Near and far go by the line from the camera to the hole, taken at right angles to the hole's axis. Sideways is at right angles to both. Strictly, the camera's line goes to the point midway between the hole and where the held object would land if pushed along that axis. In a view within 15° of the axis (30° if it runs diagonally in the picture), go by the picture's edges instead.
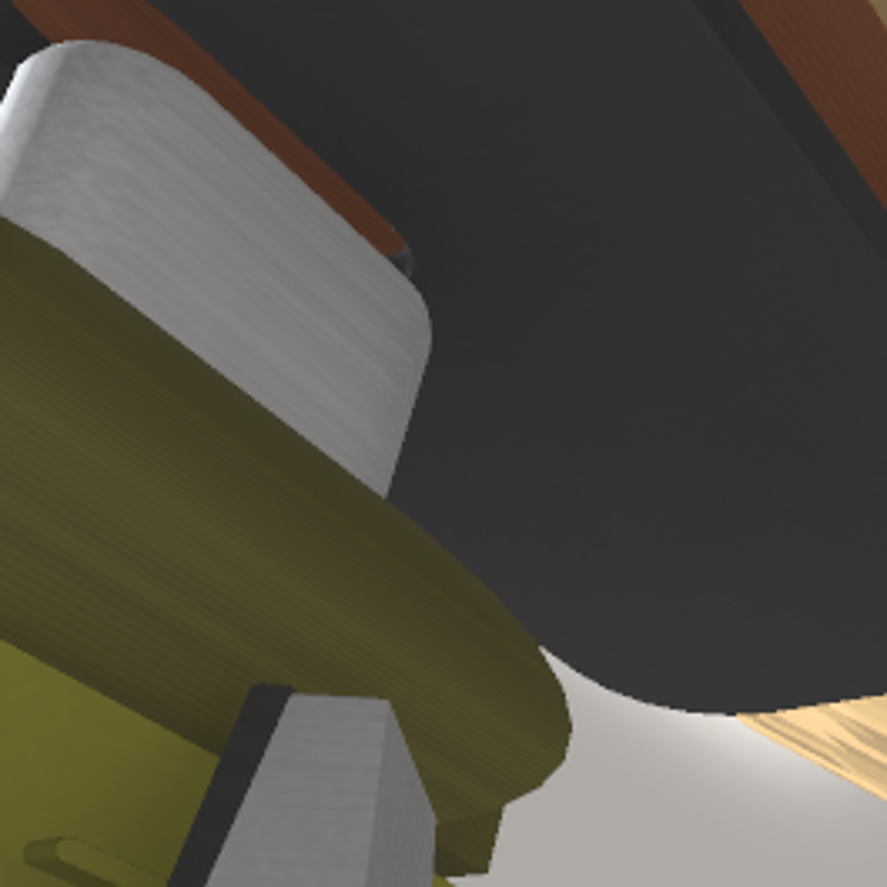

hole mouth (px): [209, 159]
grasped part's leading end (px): [246, 210]
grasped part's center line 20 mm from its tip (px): [149, 472]
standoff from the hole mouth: 3 mm
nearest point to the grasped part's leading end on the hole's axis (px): [197, 200]
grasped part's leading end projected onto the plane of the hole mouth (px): [258, 170]
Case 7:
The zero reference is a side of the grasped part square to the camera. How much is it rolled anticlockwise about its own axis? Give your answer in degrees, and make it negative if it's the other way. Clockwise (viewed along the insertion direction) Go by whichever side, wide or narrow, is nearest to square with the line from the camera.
-32
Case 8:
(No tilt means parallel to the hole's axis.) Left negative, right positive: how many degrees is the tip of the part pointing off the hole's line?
3°
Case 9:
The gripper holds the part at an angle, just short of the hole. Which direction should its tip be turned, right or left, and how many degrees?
Left, 3 degrees
